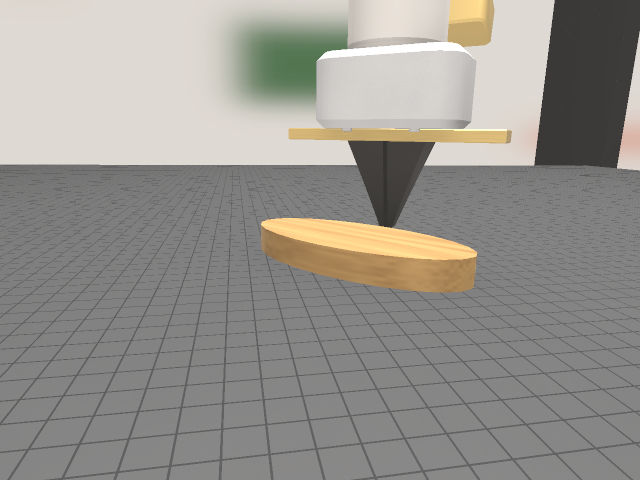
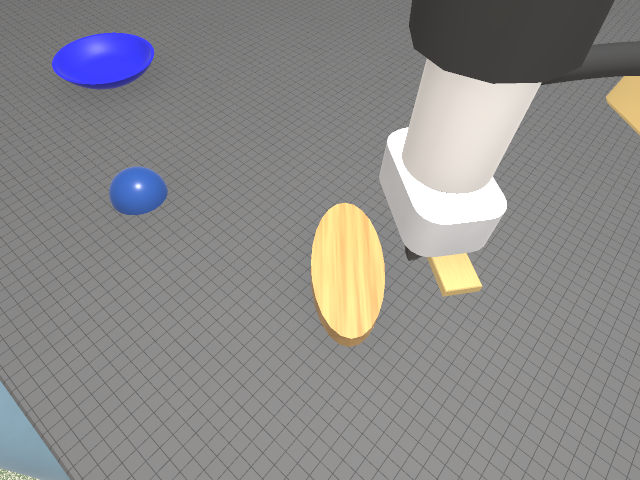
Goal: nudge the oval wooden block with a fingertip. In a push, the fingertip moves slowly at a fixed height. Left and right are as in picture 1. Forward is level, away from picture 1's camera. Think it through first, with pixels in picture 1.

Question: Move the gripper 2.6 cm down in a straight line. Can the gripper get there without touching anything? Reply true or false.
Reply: Path of the gripper's tip: (387, 226) to (384, 273)
Height above the table: 0.8 cm to -1.8 cm
After 0.9 cm, a finger hits the table at (389, 241).
Answer: false
